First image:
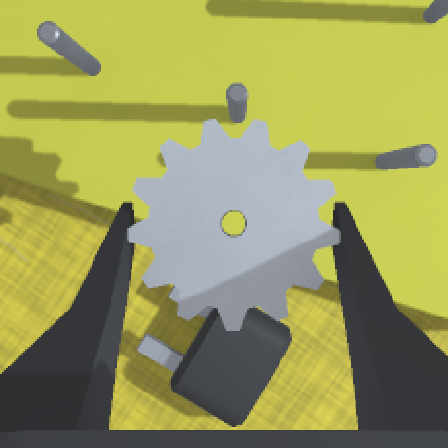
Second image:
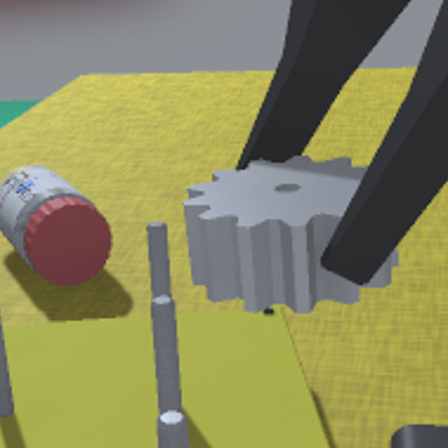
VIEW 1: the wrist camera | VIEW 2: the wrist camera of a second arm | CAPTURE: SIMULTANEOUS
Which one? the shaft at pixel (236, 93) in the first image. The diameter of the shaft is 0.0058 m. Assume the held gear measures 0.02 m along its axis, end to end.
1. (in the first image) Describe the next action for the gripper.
Swing the held gear's top 3 degrees toward the bottom of the picture, pivoting on its lower end. Shift the held gear 0.8 mm to the right and 33.0 mm toward the top of the picture. Then push it straight on.
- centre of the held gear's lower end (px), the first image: [233, 223]
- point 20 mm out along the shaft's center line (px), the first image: [236, 82]
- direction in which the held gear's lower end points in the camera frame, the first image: [0.00, 0.03, 1.00]
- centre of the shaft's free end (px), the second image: [162, 299]
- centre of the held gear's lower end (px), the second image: [292, 268]
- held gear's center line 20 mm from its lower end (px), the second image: [287, 189]
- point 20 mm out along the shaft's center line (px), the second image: [156, 219]
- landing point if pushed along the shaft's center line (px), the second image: [292, 273]
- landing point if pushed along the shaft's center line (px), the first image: [233, 222]
